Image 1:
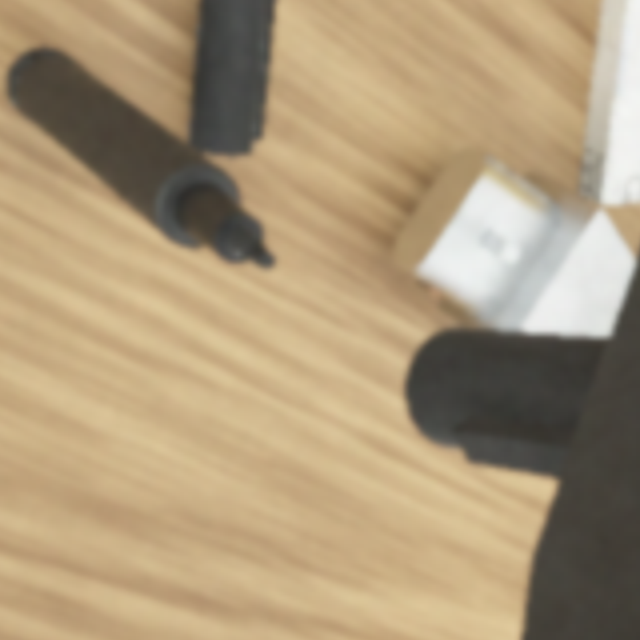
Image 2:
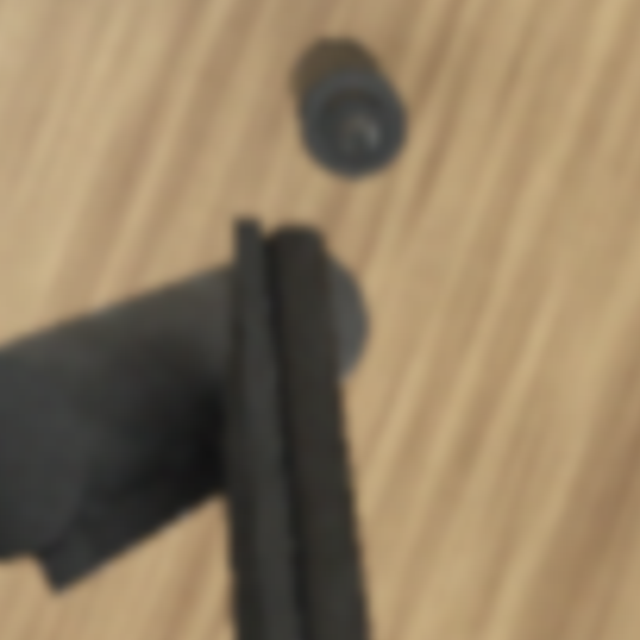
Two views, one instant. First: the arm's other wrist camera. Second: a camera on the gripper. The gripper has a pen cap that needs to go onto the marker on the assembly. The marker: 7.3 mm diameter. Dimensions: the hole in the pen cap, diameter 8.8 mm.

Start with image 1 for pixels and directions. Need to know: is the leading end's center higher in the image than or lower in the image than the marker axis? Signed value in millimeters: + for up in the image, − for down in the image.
+8.5
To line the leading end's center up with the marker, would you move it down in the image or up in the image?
Down
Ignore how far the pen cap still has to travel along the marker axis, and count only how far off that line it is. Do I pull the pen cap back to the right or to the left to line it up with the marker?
right
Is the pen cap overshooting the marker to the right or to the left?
left
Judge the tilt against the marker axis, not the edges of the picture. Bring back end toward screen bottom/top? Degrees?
Toward screen bottom, 17.8°
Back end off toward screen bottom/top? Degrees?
Toward screen top, 17.8°
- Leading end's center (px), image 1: (454, 387)
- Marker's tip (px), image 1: (267, 261)
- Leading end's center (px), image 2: (299, 317)
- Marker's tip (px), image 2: (359, 141)
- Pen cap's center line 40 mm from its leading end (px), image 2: (76, 418)
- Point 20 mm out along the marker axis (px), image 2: (367, 161)
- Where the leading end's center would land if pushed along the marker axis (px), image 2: (294, 226)
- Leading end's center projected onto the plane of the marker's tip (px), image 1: (216, 203)
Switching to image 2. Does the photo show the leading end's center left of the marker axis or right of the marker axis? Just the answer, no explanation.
Left
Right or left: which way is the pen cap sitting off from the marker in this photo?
left
